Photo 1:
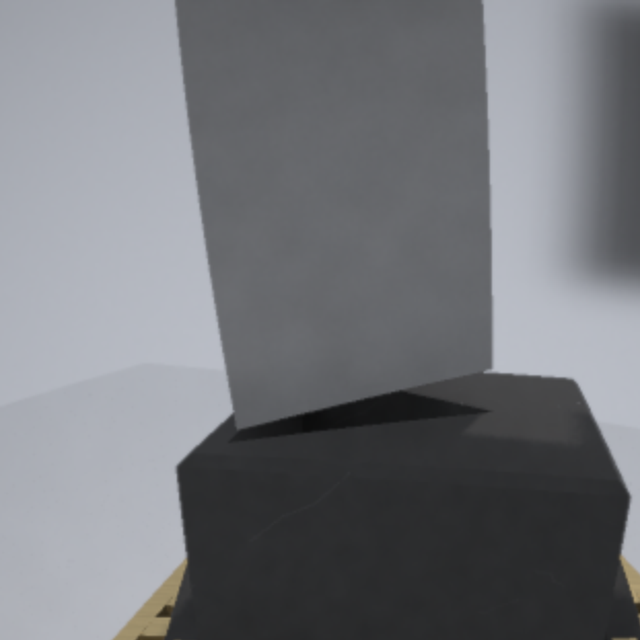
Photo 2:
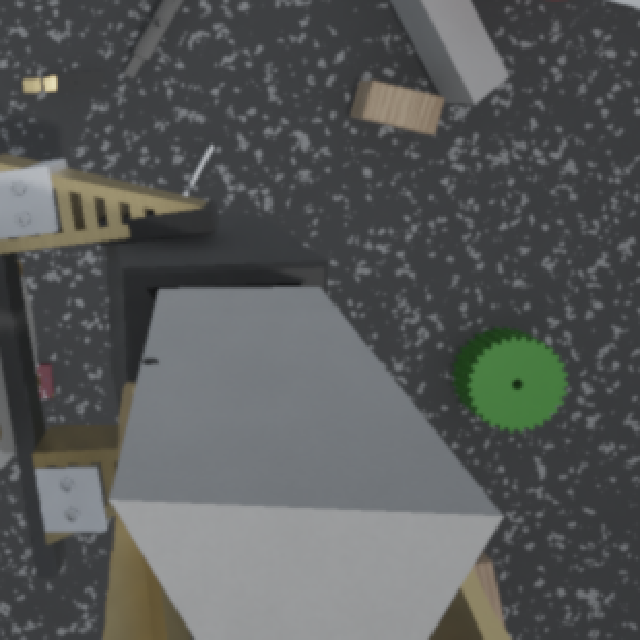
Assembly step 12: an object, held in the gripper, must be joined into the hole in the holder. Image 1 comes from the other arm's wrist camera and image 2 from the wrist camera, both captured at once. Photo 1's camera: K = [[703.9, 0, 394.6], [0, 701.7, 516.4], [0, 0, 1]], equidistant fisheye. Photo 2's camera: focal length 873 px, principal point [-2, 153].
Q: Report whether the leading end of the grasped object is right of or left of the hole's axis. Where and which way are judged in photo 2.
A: right

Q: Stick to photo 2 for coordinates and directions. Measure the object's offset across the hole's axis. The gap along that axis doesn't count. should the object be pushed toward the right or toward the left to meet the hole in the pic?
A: toward the left

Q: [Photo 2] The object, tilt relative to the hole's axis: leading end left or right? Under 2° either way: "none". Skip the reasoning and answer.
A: right

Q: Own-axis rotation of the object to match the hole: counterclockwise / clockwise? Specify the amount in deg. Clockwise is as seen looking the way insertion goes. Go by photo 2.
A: 0°

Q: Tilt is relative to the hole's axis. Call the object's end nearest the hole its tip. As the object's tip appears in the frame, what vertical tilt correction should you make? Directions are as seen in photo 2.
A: Tip tilted up

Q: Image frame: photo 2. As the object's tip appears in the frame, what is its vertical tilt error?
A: Tip tilted down
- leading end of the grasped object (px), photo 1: [344, 371]
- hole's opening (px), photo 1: [342, 403]
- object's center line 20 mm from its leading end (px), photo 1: [330, 222]
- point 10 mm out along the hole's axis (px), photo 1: [342, 327]
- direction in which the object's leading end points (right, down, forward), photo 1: [0.06, 0.83, 0.56]
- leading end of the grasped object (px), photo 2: [240, 332]
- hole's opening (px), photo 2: [224, 329]
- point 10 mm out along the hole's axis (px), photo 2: [233, 342]
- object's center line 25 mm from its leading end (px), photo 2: [246, 362]
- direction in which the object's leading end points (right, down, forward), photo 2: [0.22, -0.02, 0.98]
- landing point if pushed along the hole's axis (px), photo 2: [236, 327]
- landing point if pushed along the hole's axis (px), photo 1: [344, 397]
